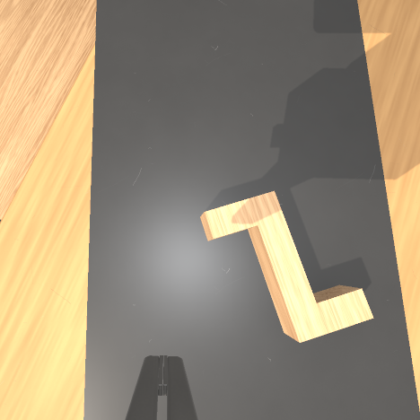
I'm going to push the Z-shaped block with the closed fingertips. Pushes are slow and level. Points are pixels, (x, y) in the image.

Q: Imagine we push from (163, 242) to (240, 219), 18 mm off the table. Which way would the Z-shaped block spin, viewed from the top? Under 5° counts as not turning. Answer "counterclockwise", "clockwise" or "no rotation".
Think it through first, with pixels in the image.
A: In the image, it goes mostly right.
The center of mass is at (279, 263).
The push's line passes above the center of mass.
Pushing right, above the center of mass, turns it clockwise.
Answer: clockwise
